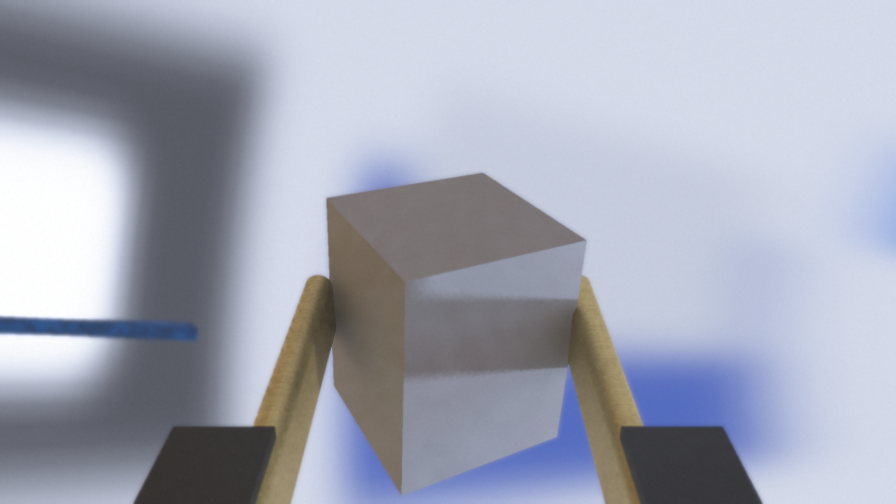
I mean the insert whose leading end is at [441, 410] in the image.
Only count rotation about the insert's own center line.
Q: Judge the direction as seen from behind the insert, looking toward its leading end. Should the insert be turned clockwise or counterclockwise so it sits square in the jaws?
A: clockwise
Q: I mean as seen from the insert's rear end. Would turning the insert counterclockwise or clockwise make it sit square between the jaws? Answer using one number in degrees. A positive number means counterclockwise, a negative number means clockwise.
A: -29
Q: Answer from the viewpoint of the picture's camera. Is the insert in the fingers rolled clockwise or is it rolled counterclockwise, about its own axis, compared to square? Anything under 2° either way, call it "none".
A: counterclockwise
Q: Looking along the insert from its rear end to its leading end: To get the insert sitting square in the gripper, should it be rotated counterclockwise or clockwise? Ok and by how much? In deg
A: clockwise, 29°
